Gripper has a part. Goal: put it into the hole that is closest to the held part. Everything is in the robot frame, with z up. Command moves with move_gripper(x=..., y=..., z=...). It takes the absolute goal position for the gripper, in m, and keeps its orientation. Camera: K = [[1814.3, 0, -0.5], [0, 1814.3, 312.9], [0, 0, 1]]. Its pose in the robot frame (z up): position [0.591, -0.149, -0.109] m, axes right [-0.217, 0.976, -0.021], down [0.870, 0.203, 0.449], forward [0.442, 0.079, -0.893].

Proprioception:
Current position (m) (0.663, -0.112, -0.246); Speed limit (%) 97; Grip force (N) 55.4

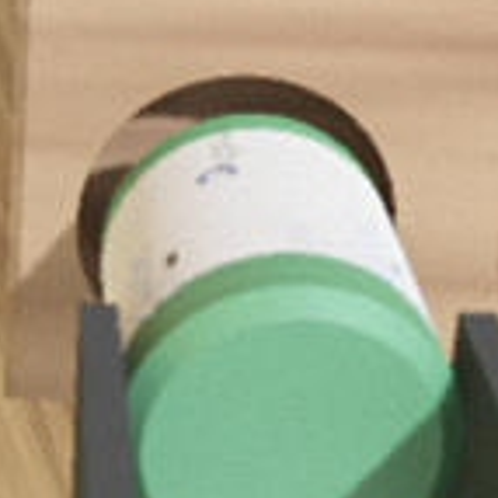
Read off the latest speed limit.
97%

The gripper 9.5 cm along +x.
move_gripper(x=0.758, y=-0.112, z=-0.246)

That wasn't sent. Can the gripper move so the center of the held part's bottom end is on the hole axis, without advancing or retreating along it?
move_gripper(x=0.662, y=-0.113, z=-0.246)
